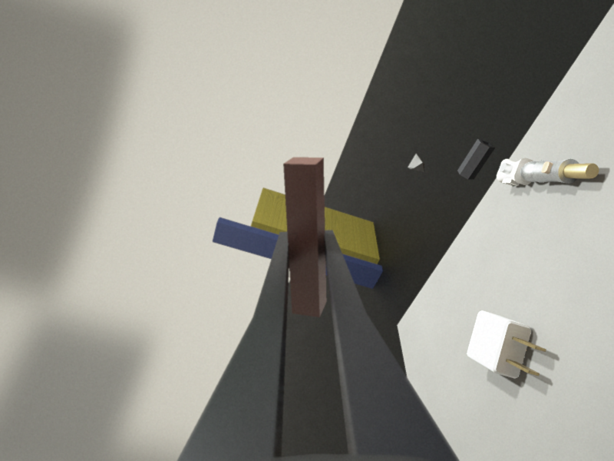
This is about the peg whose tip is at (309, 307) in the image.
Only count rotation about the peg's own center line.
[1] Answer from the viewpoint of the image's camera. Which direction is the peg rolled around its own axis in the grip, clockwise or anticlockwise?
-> Clockwise
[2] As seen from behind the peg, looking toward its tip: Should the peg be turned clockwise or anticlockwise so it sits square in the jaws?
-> Anticlockwise
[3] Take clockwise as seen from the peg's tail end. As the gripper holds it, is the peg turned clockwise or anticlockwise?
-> Clockwise
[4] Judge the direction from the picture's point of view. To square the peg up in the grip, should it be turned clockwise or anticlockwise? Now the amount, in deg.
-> Anticlockwise, 17°
